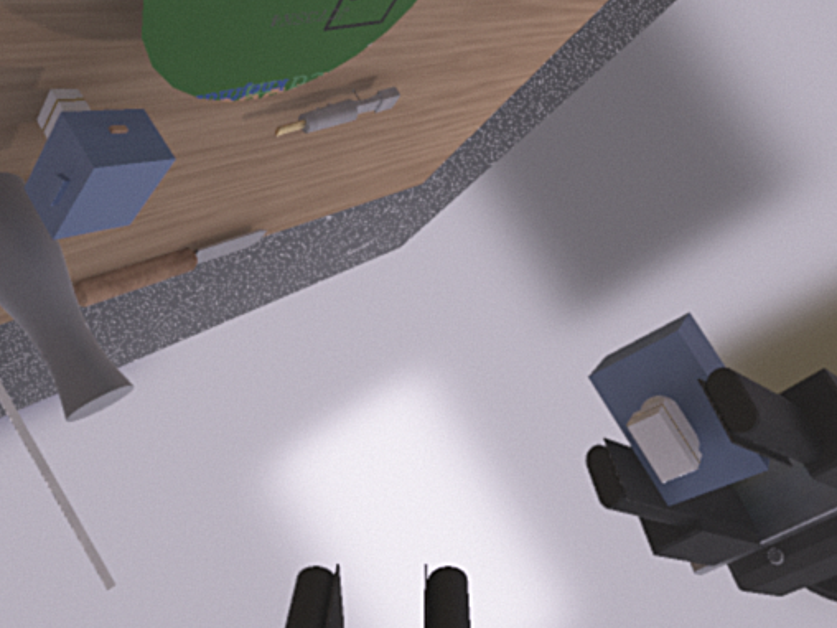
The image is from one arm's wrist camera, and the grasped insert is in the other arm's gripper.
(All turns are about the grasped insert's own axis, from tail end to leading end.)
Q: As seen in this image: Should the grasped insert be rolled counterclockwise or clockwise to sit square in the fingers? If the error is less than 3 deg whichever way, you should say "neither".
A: counterclockwise
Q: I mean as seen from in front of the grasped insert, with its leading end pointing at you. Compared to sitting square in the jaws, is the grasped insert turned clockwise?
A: yes
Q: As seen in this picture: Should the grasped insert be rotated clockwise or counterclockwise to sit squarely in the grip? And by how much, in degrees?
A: counterclockwise, 7 deg
